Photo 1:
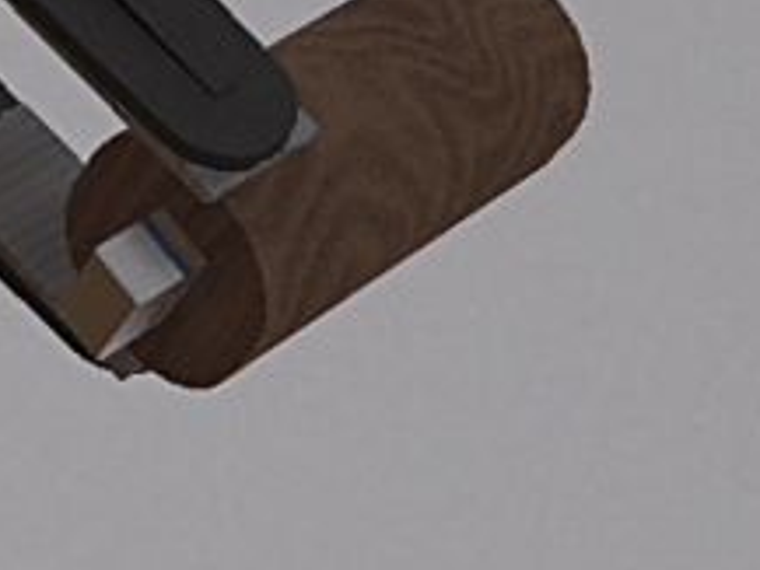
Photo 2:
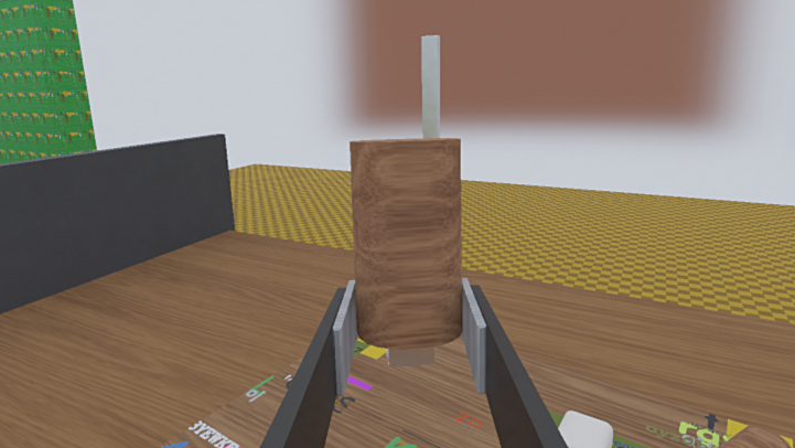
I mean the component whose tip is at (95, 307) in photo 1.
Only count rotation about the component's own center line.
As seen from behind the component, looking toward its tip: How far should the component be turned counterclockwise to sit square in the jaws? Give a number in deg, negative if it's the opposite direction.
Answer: -8.0

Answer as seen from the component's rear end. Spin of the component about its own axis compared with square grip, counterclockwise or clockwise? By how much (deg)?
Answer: 8.0° counterclockwise

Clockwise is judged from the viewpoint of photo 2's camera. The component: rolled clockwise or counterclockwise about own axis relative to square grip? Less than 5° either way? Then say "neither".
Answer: counterclockwise

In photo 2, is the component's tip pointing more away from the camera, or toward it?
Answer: away

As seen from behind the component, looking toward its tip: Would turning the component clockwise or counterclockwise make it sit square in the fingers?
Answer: clockwise
